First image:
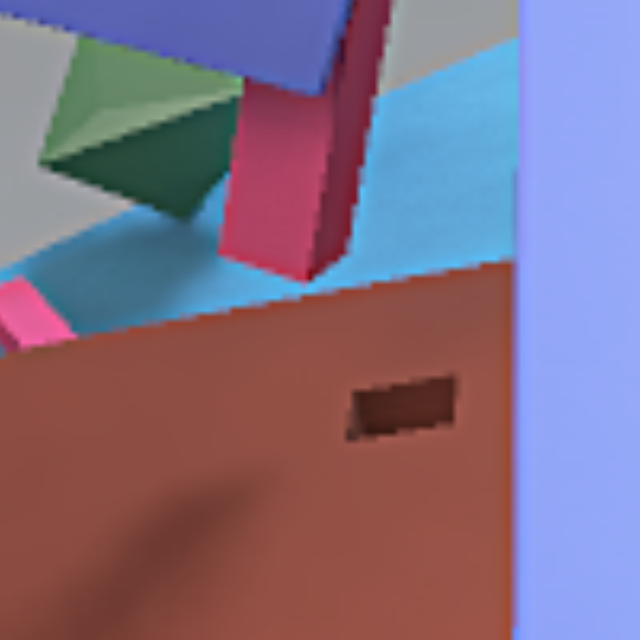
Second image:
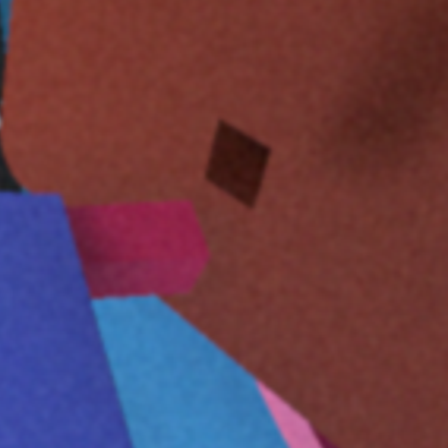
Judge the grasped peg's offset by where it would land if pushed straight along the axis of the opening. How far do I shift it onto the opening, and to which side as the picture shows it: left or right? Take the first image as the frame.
6.9 mm to the right

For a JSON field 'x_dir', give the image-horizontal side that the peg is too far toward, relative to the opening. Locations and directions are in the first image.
left

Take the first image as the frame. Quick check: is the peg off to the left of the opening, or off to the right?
It's off to the left.

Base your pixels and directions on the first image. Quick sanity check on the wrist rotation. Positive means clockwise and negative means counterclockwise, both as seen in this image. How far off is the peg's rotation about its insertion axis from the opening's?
20°

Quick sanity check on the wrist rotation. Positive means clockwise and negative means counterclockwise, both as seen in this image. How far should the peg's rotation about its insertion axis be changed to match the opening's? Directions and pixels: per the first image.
-20°

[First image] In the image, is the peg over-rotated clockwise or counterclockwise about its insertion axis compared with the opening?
clockwise

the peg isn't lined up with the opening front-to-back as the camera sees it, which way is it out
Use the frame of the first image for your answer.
back, away from the camera

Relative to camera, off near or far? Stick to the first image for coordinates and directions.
Far

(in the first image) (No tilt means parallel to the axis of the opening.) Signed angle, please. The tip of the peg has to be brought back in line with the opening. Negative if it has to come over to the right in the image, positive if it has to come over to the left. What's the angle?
-21°
